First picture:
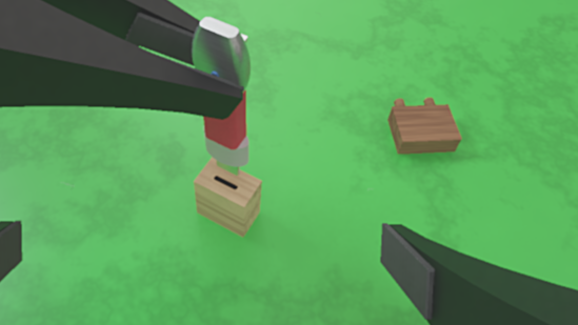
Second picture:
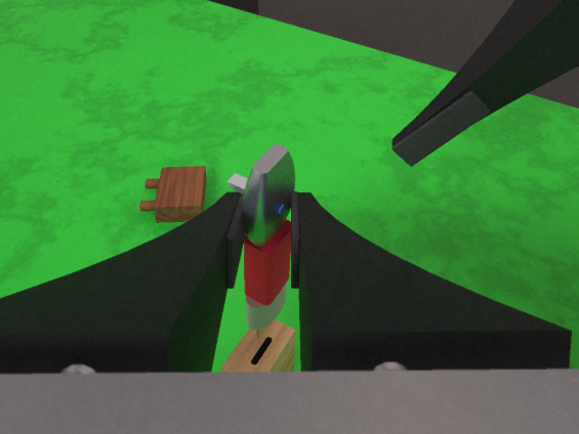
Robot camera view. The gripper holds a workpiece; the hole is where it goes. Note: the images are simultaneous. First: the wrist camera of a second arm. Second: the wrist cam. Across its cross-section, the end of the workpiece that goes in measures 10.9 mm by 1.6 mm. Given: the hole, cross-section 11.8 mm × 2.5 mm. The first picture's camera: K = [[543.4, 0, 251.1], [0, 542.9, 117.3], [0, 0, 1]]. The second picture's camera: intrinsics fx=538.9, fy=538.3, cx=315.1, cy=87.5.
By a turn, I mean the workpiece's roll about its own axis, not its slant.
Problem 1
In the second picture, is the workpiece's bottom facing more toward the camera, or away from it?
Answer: Away
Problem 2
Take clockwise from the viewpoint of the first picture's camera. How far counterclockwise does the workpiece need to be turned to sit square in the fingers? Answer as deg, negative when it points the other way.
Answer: 30
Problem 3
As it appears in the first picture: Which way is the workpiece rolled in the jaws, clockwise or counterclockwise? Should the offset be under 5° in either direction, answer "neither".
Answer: Clockwise
